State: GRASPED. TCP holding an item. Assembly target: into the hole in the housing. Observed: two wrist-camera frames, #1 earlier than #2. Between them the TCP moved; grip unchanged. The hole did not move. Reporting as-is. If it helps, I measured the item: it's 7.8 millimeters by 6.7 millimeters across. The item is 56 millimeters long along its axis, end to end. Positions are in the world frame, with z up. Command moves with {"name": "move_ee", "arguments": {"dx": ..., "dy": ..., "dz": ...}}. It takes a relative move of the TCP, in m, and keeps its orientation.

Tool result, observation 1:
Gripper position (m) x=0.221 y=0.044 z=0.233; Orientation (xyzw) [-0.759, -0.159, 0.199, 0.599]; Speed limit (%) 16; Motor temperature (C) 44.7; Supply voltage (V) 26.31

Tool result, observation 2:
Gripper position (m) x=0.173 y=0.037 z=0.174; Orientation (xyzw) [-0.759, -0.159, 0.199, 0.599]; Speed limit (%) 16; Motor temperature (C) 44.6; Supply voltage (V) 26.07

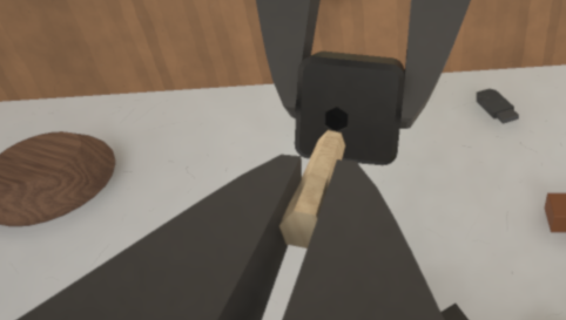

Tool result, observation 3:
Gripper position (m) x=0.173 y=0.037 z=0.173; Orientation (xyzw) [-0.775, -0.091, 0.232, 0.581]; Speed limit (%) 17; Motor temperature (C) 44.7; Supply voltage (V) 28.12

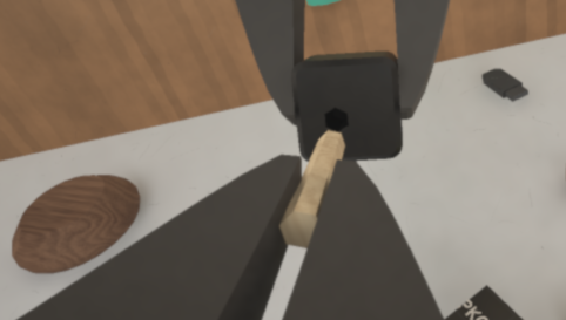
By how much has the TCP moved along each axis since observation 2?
x=0.000 y=0.000 z=-0.001
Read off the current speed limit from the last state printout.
17%
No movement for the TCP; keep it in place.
{"name": "move_ee", "arguments": {"dx": 0.000, "dy": 0.000, "dz": 0.000}}
